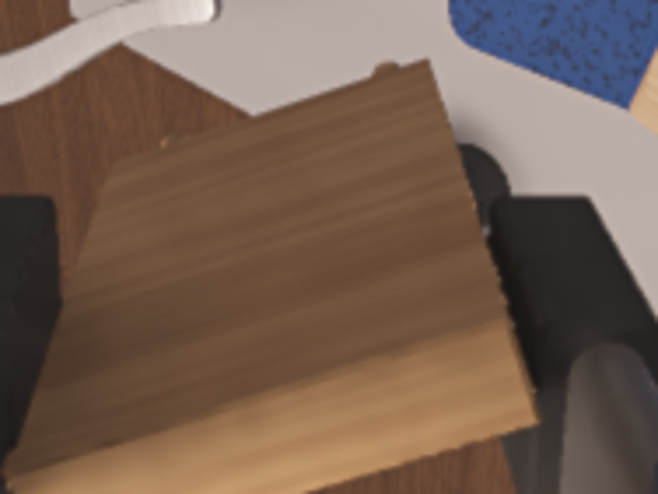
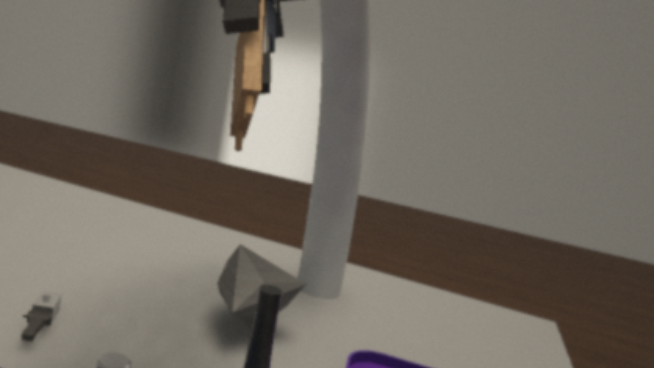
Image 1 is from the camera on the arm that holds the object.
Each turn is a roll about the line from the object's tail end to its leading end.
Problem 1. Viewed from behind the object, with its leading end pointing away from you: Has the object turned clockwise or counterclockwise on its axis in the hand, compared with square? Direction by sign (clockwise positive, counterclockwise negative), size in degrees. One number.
-20
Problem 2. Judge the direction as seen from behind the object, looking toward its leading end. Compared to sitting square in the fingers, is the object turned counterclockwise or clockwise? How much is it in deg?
20° counterclockwise
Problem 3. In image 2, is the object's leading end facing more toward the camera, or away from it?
Toward
